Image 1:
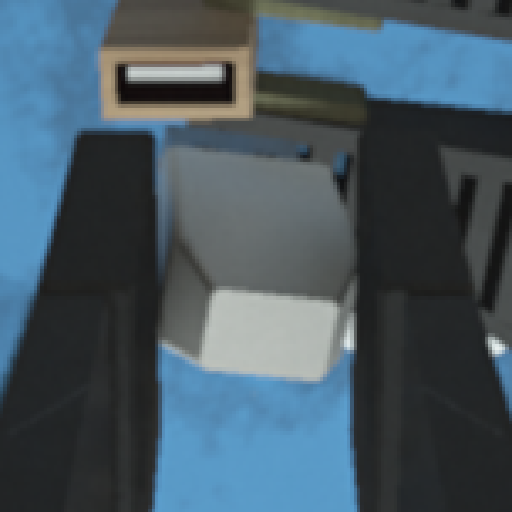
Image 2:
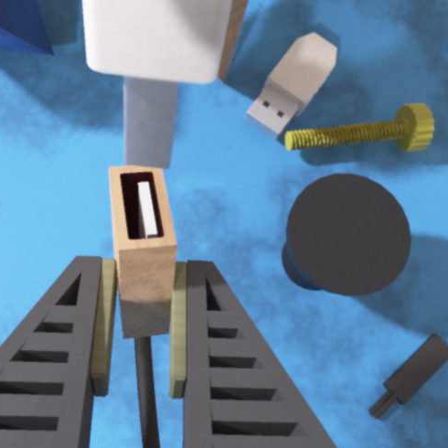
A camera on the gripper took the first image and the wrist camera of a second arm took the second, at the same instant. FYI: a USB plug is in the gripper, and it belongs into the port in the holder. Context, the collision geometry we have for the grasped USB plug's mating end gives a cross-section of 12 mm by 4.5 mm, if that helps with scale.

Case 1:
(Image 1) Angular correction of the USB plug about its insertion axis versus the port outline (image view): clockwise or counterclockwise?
counterclockwise

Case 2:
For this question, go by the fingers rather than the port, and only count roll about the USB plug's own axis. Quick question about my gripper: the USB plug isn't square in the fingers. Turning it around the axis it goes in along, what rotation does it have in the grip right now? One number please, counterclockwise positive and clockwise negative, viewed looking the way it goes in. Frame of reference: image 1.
-10°

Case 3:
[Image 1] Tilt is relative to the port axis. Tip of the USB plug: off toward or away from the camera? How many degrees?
Away, 2°

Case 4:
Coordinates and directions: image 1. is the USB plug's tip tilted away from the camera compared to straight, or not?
yes

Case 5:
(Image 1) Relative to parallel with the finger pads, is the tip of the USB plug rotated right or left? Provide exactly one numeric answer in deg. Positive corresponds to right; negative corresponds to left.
-6

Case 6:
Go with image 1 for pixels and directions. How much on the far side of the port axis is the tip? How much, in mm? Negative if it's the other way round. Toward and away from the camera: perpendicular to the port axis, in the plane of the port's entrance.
-1.6

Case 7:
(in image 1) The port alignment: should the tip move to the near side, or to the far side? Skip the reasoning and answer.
far side

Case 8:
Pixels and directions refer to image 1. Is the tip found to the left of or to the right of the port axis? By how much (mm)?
right, 6.0 mm

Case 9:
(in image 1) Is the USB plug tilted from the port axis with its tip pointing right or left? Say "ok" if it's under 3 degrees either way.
left

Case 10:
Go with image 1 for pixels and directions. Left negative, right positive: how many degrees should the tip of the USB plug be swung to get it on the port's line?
8°

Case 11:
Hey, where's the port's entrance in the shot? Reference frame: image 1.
[175, 84]

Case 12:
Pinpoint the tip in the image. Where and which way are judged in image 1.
[226, 154]

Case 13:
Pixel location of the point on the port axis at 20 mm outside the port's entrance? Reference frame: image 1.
[157, 161]

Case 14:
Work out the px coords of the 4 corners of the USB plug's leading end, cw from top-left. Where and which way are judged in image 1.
[164, 122], [295, 139], [286, 184], [157, 168]

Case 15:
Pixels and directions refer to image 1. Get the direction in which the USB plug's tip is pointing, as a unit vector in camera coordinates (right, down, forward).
[-0.12, -0.34, 0.93]

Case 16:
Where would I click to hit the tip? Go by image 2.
[151, 122]

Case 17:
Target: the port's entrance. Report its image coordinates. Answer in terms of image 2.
[141, 203]

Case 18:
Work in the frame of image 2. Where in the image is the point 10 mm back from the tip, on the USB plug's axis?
[156, 41]

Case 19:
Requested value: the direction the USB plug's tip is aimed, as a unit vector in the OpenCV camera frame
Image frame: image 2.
[-0.10, 0.47, 0.88]

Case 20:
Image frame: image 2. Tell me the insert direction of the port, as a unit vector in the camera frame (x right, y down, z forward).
[-0.07, 0.59, 0.81]

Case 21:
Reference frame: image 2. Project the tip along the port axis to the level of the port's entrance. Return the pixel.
[149, 238]

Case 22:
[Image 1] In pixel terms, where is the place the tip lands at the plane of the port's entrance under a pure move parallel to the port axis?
[236, 80]
